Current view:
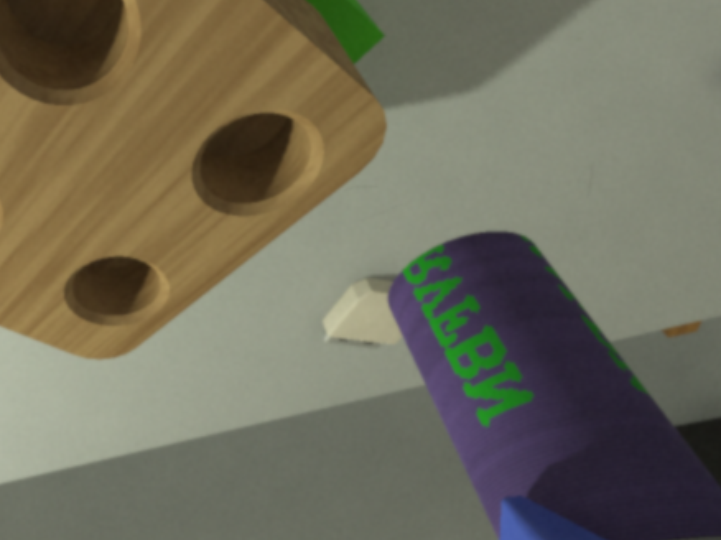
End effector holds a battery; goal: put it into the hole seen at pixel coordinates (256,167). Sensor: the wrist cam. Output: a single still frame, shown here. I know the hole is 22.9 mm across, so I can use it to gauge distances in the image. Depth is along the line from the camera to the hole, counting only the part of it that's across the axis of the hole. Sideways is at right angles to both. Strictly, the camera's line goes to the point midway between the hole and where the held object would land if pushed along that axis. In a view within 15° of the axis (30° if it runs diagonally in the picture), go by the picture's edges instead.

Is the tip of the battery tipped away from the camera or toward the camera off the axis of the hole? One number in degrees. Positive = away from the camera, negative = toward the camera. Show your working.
Tip at [459, 280]
30 mm back along its center line: [574, 470]
If it were straight, that would be at [574, 470]
The difference has a component of 0.0 px toward the camera
At about 2.98 px/mm, that's 0.0 / 2.98 = 0.0 mm
Its back end leans asin(0.0 / 30) = 0° that way
Final answer: 0
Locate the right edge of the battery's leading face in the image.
[537, 252]
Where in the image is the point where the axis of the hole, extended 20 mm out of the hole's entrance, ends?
[279, 233]
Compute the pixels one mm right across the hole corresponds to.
5.1
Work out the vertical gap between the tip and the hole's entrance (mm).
39.3 mm
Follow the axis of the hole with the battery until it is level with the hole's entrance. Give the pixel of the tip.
[370, 132]
